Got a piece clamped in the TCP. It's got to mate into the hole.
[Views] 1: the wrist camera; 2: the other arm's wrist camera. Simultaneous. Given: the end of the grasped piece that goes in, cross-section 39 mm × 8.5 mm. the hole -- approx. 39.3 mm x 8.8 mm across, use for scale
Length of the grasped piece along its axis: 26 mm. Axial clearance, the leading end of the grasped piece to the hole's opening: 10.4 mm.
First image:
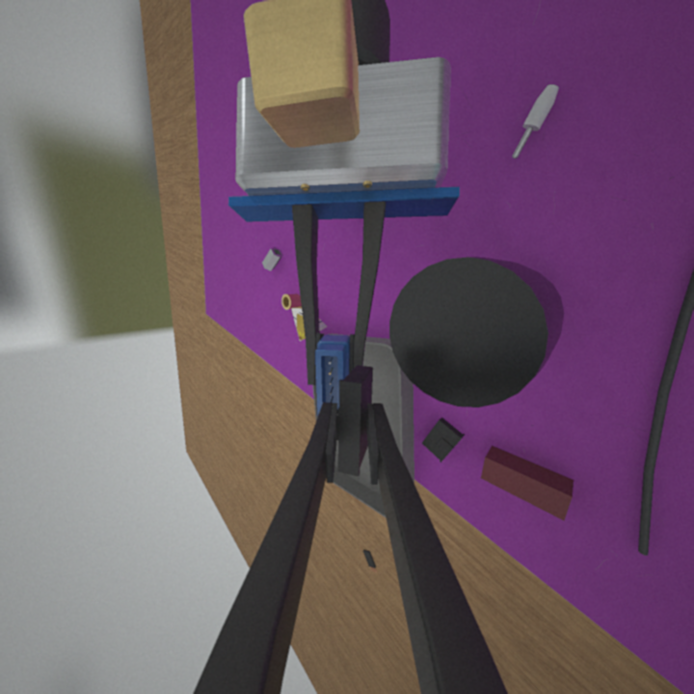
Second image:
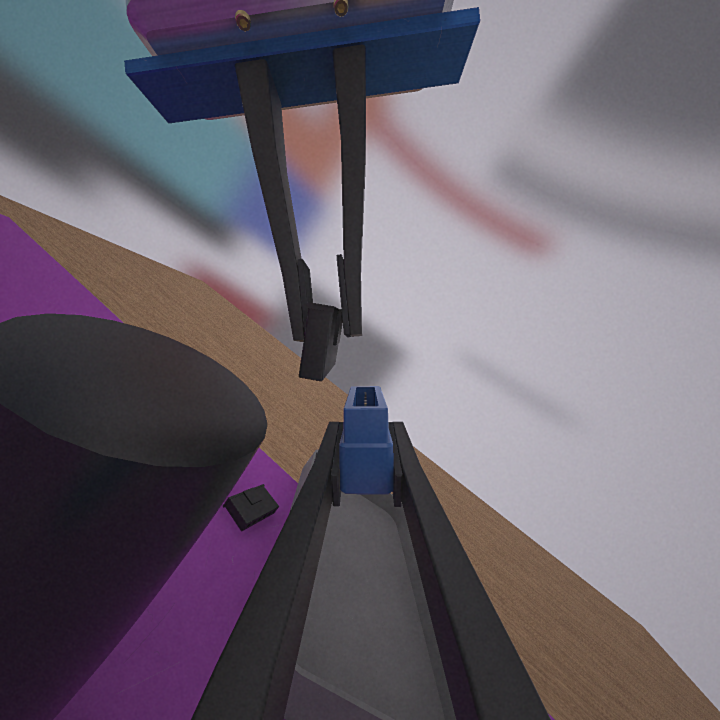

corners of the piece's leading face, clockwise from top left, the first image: (356, 364), (373, 366), (370, 440), (354, 437)
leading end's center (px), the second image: (319, 369)
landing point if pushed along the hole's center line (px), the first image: (364, 393)
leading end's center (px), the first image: (363, 403)
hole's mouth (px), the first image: (329, 390)
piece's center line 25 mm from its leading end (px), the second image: (329, 309)
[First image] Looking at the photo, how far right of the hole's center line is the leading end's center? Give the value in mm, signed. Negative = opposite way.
19
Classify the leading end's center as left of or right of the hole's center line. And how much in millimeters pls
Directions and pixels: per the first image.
right, 19 mm
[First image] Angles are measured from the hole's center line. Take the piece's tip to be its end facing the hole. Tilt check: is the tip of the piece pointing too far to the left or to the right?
right
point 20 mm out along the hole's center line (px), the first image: (322, 409)
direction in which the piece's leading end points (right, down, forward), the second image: [-0.17, 0.98, 0.12]
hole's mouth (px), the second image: (365, 395)
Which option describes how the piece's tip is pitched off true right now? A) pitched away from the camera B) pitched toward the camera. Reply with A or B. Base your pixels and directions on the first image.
A
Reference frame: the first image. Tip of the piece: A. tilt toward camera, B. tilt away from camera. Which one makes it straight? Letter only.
A
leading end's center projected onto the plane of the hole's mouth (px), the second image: (320, 394)
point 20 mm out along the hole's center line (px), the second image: (364, 345)
